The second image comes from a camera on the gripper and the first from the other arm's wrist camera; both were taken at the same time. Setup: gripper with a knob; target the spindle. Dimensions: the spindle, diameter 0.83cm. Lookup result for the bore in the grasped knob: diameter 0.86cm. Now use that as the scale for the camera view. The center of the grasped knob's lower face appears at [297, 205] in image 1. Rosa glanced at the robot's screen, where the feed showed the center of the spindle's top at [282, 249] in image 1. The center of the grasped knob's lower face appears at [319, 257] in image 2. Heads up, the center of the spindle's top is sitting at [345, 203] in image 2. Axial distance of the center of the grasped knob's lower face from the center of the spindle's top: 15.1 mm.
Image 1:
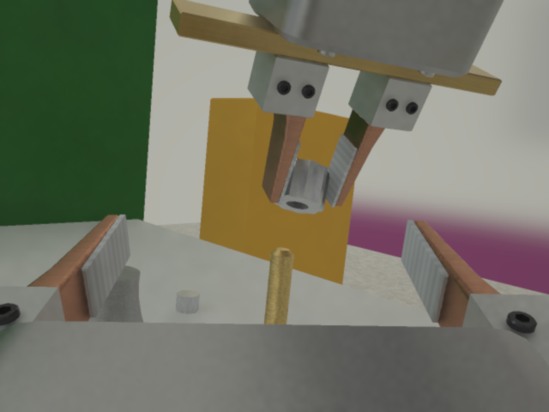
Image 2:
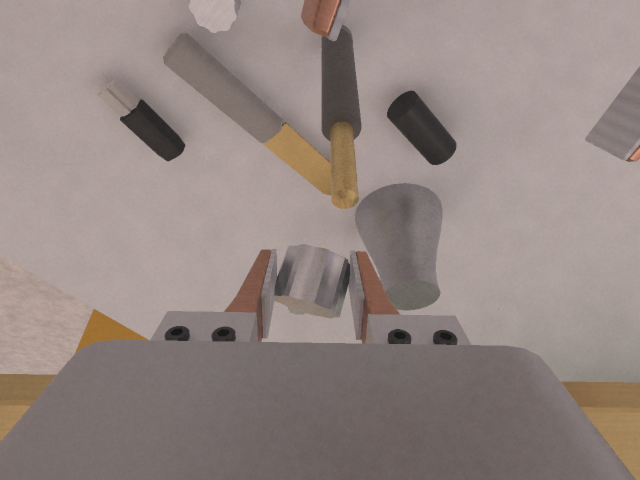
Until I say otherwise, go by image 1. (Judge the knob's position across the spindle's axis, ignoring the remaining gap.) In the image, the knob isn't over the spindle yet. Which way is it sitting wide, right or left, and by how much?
Right, 3.5 mm

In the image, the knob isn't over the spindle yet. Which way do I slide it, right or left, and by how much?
Left, 3.5 mm

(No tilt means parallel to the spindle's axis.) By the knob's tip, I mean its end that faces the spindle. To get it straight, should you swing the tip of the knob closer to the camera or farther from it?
farther

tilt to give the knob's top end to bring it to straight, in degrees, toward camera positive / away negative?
+24°

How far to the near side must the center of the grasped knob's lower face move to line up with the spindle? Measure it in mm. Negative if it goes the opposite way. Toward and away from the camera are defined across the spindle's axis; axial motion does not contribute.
9.7

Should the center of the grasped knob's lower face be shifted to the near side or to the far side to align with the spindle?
Near side

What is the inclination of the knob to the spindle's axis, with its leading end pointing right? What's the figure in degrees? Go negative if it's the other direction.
-5

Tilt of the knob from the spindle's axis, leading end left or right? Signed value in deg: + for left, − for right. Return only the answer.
5
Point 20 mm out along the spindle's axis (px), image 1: [288, 193]
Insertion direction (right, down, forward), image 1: [-0.10, 0.99, 0.12]
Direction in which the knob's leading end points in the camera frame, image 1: [-0.20, 0.94, -0.29]
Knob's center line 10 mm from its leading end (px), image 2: [310, 290]
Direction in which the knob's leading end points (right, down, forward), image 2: [0.27, -0.90, 0.34]
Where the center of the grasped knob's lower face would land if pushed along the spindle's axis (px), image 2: [320, 219]
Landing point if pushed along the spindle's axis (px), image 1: [293, 244]

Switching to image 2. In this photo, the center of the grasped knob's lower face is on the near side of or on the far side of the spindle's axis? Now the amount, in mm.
6.7 mm to the far side

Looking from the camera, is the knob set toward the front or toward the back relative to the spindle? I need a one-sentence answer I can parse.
It is set toward the back.
